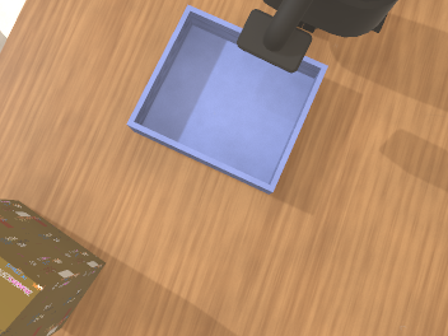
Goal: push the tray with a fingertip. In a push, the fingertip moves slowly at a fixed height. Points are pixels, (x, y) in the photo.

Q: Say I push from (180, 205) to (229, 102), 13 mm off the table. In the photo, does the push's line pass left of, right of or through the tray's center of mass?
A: Through it

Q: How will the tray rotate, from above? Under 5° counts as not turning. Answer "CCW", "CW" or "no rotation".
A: no rotation
